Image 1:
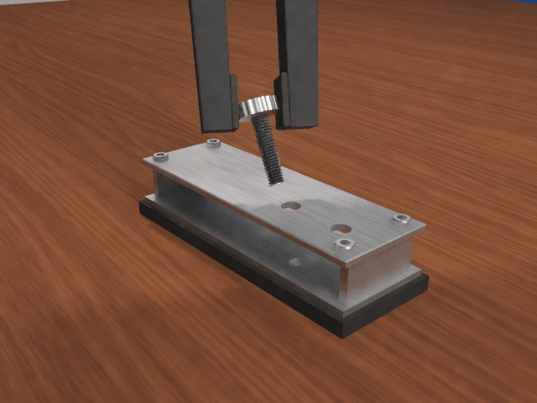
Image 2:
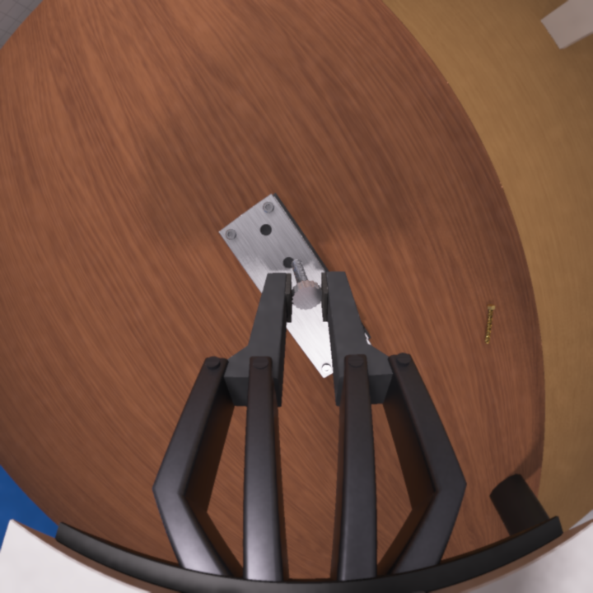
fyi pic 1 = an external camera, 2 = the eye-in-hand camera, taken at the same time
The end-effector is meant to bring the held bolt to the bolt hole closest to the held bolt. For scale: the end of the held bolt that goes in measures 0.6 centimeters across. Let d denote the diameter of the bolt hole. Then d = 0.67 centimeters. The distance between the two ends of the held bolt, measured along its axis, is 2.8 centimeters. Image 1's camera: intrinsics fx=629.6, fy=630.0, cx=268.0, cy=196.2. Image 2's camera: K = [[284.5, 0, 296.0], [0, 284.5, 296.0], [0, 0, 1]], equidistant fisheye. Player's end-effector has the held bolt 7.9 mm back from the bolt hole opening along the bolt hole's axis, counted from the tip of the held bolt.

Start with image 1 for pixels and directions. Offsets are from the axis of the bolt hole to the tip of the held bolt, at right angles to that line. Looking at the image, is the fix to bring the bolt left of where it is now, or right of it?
The fix is to bring it right.
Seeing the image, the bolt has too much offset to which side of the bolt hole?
The left
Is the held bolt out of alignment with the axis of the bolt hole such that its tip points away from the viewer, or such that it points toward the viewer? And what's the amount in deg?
toward, 26°
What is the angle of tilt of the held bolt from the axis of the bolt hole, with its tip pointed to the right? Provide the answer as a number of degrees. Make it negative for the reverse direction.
16
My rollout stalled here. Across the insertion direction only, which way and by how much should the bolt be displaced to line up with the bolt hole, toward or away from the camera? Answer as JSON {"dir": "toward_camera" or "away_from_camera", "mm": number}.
{"dir": "away_from_camera", "mm": 1}
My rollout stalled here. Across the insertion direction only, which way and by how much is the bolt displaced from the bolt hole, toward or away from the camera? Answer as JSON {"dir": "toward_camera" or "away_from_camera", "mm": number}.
{"dir": "toward_camera", "mm": 1}
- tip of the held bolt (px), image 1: (277,185)
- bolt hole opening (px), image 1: (290,206)
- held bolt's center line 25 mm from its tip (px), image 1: (257,110)
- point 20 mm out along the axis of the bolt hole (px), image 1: (291,148)
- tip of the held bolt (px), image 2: (296,263)
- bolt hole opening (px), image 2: (288,262)
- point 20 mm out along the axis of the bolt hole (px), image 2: (286,268)
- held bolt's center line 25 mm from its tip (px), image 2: (306,294)
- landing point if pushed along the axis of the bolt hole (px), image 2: (297,261)
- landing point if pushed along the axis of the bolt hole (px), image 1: (277,207)
